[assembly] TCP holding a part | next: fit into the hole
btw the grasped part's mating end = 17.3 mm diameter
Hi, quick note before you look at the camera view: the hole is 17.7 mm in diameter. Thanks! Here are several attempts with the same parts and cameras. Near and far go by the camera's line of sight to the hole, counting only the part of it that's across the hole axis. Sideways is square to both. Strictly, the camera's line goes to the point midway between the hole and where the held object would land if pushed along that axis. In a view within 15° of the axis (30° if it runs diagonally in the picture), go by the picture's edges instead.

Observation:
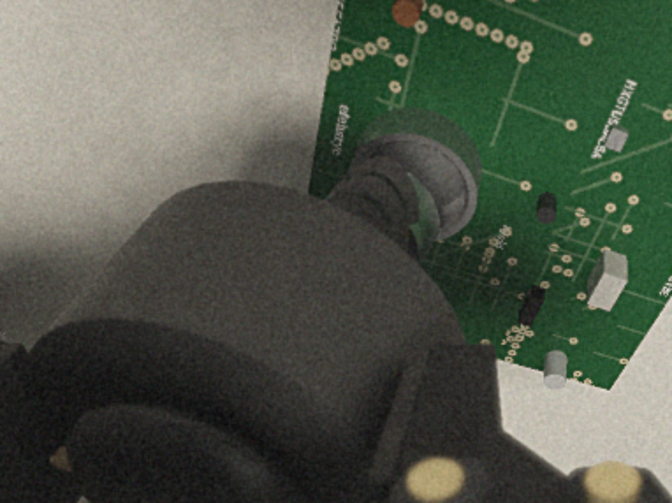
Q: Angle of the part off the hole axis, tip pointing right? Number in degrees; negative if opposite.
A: 11
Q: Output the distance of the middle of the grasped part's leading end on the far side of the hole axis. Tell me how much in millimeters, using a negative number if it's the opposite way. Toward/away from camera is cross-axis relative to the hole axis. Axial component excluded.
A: -0.1
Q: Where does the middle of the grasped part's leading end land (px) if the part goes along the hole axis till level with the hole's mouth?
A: (398, 185)
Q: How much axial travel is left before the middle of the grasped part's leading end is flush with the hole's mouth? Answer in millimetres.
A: 6.7 mm

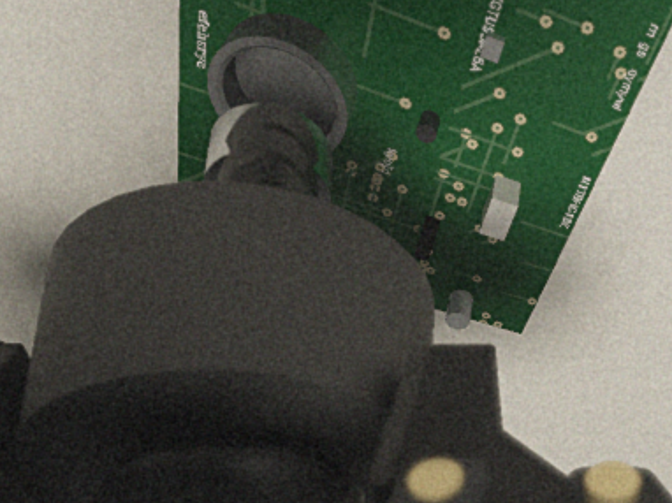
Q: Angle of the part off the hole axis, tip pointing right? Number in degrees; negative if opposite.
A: -13
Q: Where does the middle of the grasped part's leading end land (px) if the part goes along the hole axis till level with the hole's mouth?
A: (293, 107)
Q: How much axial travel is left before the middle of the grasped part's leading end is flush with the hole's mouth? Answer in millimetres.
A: 11.9 mm

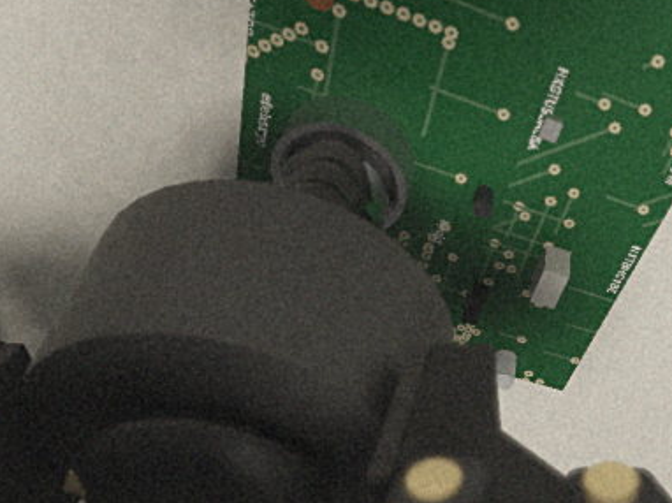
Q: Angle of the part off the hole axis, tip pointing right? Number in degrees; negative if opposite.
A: 0
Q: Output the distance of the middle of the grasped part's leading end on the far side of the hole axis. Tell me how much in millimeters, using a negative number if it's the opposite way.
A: 0.0
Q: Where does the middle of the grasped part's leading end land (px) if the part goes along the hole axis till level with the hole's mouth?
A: (339, 182)
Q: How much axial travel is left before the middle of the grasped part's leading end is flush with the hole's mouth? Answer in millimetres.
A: 2.3 mm

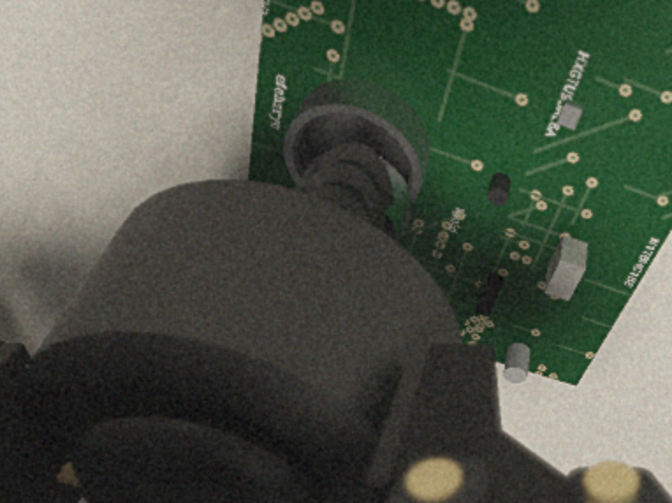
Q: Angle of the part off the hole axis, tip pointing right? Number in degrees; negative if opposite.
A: 3
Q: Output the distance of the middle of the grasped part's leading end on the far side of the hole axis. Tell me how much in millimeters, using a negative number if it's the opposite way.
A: 2.3
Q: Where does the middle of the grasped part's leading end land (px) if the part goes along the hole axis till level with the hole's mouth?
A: (364, 184)
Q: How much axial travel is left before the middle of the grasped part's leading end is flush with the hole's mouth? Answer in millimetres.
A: 2.2 mm

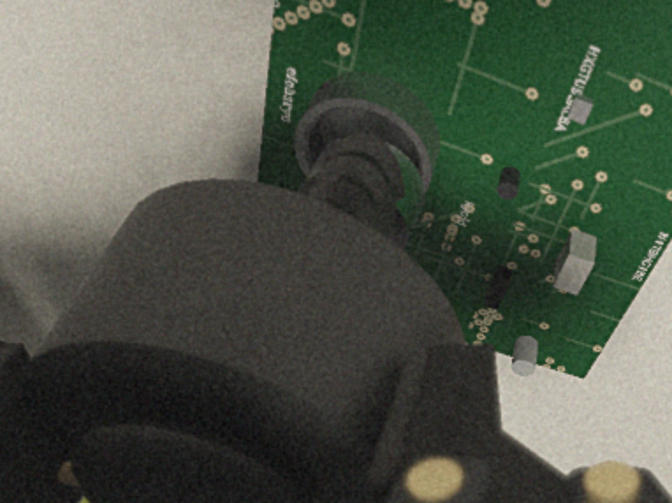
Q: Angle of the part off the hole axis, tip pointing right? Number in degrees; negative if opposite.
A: 4
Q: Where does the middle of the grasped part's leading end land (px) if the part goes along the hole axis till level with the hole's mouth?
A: (378, 167)
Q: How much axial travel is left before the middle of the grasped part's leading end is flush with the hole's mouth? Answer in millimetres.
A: 3.5 mm

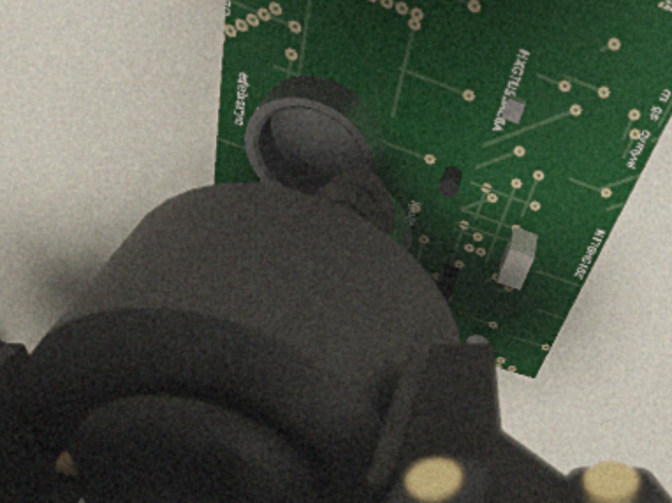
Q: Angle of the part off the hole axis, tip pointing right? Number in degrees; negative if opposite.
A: 4
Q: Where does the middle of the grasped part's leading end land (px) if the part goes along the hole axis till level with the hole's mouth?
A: (375, 191)
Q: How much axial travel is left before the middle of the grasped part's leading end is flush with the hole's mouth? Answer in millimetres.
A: 10.4 mm

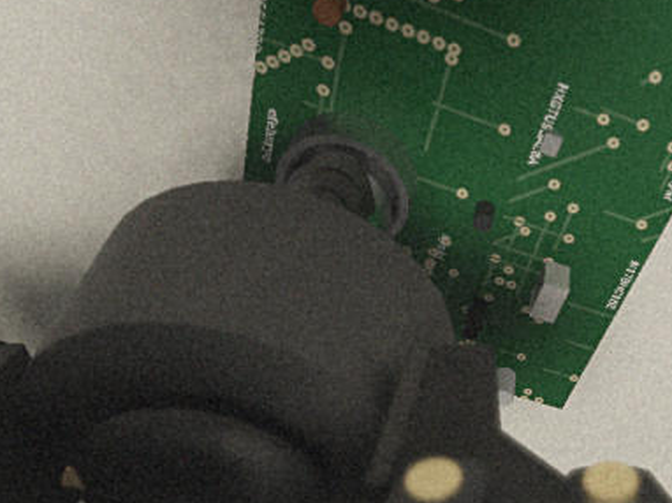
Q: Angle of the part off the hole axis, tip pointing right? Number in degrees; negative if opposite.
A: 0
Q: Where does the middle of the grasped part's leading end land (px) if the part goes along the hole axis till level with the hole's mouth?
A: (343, 195)
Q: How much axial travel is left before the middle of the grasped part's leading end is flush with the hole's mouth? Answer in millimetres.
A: 2.7 mm
